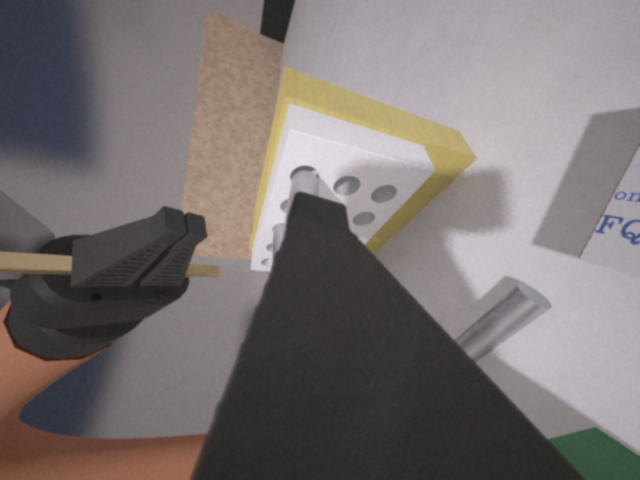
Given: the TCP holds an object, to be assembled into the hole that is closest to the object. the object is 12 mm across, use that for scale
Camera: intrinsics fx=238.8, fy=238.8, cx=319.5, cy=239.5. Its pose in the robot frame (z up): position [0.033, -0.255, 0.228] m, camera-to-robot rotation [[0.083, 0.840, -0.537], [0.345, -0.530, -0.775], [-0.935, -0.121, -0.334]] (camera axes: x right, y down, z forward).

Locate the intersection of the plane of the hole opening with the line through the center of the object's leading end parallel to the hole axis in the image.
[304, 177]
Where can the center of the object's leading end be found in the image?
[305, 183]
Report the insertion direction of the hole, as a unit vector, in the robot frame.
[-1.00, 0.00, 0.00]
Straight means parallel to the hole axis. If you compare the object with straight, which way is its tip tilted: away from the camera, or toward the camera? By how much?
Away from the camera, 16 degrees
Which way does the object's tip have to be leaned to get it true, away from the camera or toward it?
Toward
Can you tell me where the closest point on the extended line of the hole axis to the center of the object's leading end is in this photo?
[305, 183]
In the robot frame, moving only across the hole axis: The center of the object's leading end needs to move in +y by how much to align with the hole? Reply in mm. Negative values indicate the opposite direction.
0.0
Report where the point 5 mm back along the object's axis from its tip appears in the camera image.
[304, 189]
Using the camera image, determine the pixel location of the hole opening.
[304, 177]
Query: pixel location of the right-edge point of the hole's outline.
[319, 176]
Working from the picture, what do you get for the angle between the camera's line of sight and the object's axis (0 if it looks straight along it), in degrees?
28 degrees
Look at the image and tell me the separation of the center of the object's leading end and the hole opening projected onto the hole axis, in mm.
4.0 mm
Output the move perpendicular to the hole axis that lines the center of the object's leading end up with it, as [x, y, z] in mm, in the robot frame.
[0.0, 0.0, 0.0]
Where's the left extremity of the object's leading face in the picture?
[291, 183]
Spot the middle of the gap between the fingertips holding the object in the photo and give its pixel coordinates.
[304, 240]
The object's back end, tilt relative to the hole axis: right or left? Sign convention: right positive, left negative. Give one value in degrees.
-4
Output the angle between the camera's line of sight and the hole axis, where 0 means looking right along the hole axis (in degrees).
43 degrees
